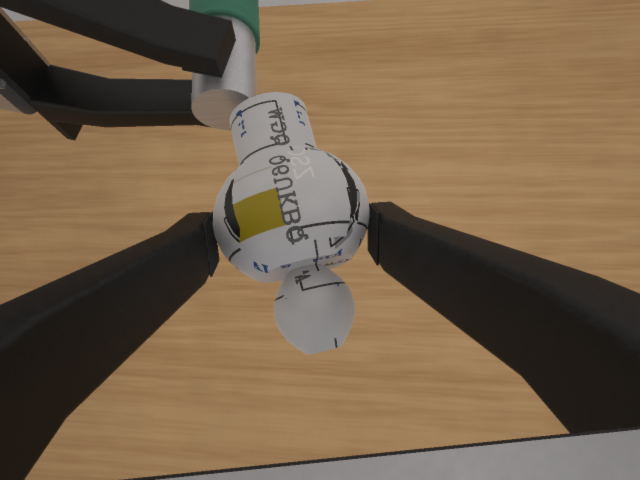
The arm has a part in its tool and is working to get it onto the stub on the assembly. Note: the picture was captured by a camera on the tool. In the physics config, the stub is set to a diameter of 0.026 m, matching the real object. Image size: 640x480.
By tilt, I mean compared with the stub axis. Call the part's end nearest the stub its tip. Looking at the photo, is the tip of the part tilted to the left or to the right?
To the left.
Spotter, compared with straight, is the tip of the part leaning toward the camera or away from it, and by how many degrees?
Toward the camera, 3°
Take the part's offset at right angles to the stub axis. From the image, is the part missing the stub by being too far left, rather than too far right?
No
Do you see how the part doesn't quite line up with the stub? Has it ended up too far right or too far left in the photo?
It's ended up too far right.
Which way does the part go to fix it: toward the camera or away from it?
Away from the camera, 4.0 mm.
